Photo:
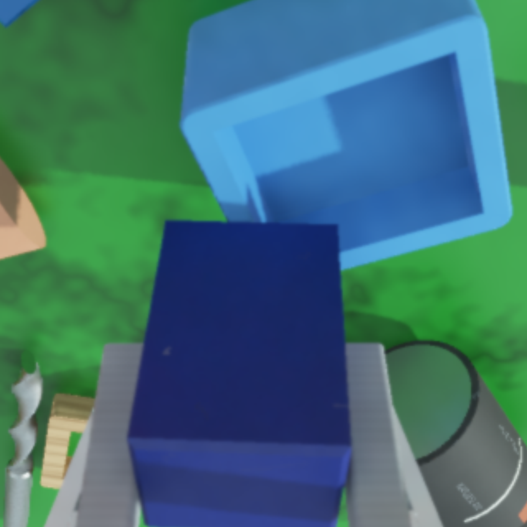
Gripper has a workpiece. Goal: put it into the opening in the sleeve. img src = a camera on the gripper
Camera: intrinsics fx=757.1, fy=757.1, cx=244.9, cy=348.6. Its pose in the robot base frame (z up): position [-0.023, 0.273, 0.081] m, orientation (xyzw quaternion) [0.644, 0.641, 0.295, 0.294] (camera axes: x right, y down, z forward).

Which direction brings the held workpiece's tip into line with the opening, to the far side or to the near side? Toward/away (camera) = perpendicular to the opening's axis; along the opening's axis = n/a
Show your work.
Tip at (251, 268), opening at (355, 174)
Gap along the axis ≈ 0.8 mm
Pushed straight in, it lands at (251, 264)
Its miss has a component of 80.2 px to the far side
Scale that way ≈ 5.09 px/mm
Offset = 80.2 / 5.09 = 15.8 mm
Final answer: Near side
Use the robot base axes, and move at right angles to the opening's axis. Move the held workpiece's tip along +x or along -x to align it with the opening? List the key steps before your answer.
Move right ≈ 16.7 mm, along [-0.11, 0.99, 0.00]
Move to the far side ≈ -15.7 mm, along [0.99, 0.11, 0.00]
x: 16.7 × -0.11 + -15.7 × 0.99 = -17.4 mm
Final answer: -x
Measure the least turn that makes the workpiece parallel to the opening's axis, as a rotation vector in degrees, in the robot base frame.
[-3, 1, 0]
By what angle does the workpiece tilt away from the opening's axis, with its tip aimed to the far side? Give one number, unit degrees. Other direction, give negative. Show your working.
Tip at (251, 268)
30 mm back along its center line: (242, 419)
If it were straight, that would be at (252, 421)
The difference has a component of 2.5 px to the near side
At about 4.37 px/mm, that's 2.5 / 4.37 = 0.6 mm
Its tail end leans asin(0.6 / 30) = 1° that way, so its tip points to the far side
Final answer: 1
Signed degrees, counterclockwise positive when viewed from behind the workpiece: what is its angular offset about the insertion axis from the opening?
-21
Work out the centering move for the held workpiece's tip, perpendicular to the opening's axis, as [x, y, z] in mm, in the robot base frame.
[-17.5, 14.9, 0.0]
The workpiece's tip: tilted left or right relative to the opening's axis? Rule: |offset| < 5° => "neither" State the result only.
neither
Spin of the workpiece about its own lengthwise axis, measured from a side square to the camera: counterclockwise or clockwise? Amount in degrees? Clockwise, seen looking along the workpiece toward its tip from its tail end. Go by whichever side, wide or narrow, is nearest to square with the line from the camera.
Counterclockwise, 2°
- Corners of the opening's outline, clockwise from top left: (212, 132), (456, 51), (484, 213), (277, 269)
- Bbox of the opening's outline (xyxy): [212, 51, 484, 269]
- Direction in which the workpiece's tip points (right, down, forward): [0.04, -0.75, 0.66]
